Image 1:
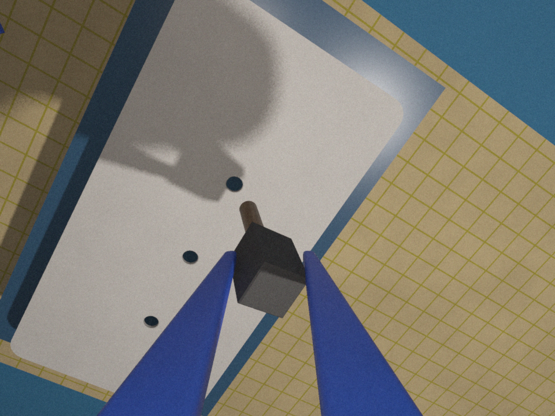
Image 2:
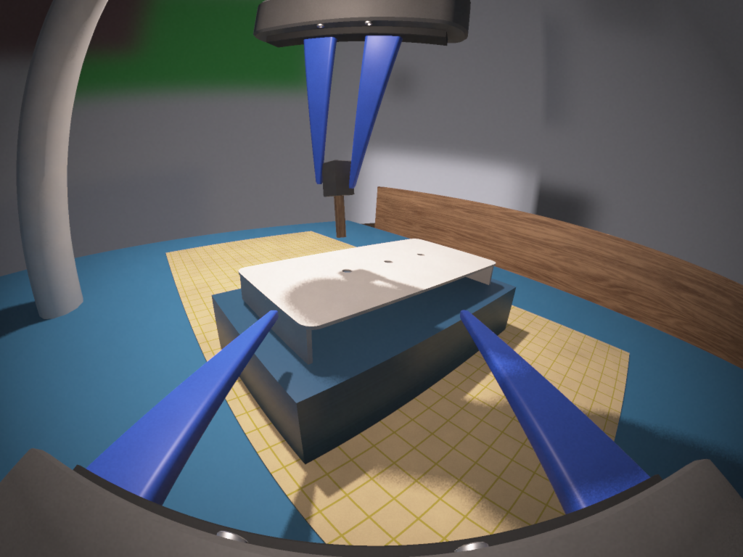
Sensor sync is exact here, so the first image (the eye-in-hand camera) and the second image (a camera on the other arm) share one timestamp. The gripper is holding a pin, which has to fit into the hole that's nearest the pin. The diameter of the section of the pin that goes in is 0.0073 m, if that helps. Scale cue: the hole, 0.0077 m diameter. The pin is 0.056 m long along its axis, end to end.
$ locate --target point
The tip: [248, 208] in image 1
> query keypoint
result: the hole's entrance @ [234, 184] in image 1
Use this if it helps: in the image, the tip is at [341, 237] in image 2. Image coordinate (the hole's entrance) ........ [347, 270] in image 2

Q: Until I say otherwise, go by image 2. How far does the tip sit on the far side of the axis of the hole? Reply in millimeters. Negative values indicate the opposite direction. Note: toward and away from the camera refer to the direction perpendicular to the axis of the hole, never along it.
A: 4.0
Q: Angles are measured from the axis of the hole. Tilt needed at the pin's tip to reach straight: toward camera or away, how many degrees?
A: Away, 7°
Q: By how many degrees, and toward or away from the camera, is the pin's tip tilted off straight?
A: 7 degrees, toward the camera.
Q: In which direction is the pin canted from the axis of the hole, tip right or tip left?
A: Right
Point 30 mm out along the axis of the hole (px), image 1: [231, 210]
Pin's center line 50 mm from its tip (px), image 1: [270, 280]
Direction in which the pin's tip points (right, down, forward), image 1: [-0.20, -0.44, 0.87]
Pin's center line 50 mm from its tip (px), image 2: [337, 169]
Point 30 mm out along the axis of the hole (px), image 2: [348, 231]
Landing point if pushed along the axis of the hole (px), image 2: [340, 268]
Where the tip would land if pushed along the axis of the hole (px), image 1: [248, 188]
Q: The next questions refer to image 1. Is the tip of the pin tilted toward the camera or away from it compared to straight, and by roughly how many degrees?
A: Toward the camera, 4°
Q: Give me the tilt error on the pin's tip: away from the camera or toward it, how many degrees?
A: Toward the camera, 4°
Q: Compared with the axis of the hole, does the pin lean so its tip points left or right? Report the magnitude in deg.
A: Left, 8 degrees
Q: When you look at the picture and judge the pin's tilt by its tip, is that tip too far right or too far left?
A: The tip is too far left.
